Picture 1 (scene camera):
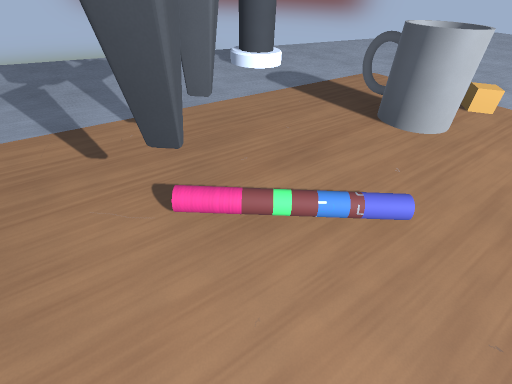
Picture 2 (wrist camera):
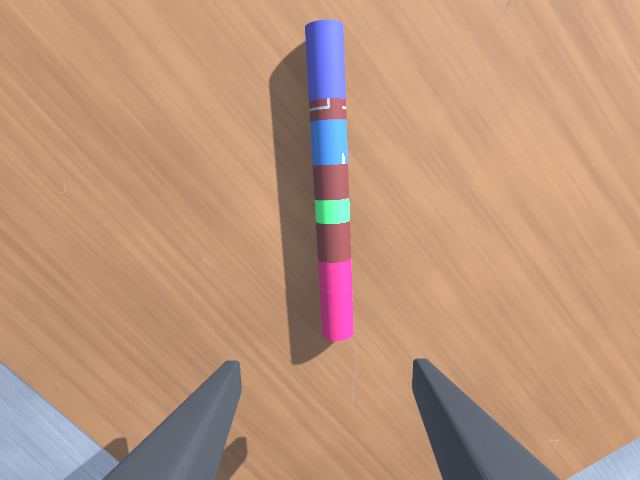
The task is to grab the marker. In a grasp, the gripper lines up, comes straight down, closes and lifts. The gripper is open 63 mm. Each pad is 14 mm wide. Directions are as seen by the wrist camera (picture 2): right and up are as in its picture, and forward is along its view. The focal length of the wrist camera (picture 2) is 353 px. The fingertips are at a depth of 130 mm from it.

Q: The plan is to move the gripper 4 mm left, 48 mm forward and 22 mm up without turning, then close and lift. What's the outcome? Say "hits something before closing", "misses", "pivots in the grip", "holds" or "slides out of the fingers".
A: holds
